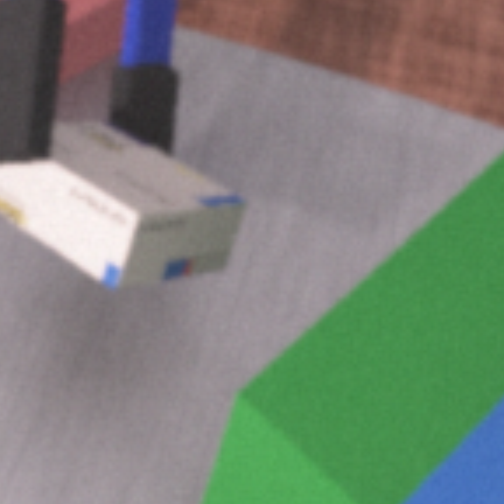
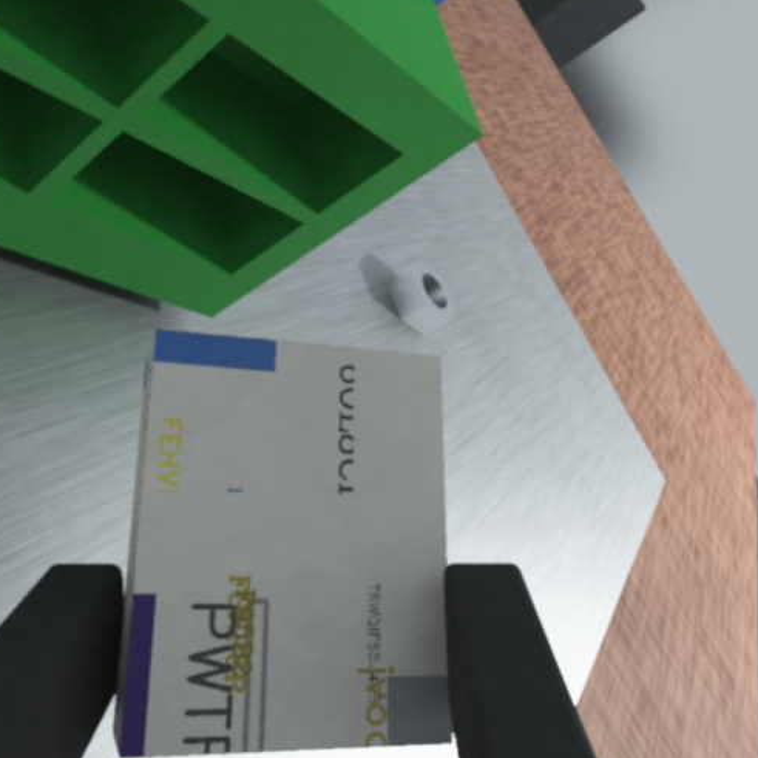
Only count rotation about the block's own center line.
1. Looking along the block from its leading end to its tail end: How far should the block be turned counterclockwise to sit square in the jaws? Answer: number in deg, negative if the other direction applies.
-20
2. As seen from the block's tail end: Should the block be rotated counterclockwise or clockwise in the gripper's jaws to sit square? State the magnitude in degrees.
Counterclockwise, 20°
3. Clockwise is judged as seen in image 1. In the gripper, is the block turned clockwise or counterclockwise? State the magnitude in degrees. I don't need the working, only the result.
Counterclockwise, 20°
